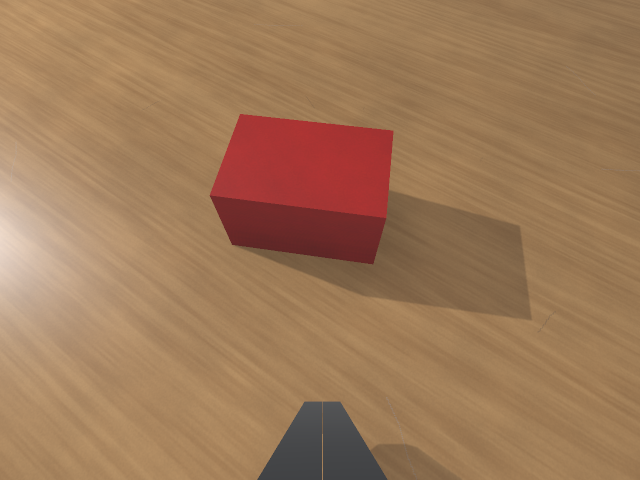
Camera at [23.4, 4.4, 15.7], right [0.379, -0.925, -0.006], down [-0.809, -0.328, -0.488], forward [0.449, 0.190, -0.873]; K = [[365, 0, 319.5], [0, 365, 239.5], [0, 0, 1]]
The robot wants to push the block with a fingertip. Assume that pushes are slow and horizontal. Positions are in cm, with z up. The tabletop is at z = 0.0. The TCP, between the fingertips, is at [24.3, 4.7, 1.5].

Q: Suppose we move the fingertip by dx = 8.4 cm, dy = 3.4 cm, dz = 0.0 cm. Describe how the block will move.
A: It slides, and turns counterclockwise by about 15° (seen from above).

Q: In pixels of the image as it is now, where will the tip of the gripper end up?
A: [322, 199]

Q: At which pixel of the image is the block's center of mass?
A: [308, 190]

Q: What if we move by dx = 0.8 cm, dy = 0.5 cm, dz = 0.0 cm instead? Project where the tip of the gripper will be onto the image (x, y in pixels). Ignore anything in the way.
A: [318, 384]

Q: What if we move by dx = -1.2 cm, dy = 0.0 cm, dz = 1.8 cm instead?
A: [306, 448]
